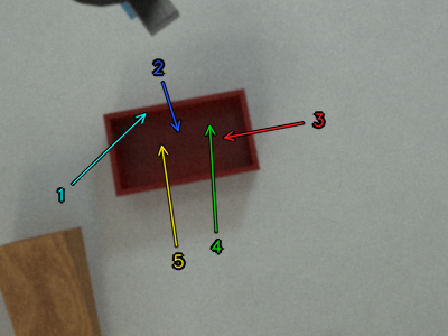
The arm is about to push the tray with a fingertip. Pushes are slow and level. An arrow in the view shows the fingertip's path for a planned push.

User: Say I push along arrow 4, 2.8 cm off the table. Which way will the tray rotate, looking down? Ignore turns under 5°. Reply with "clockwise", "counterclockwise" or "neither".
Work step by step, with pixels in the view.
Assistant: The push goes from (216, 231) to (209, 125).
In the view, it goes mostly up.
The center of mass is at (183, 143).
The push's line passes right of the center of mass.
Pushing up, right of the center of mass, turns it counterclockwise.
Answer: counterclockwise
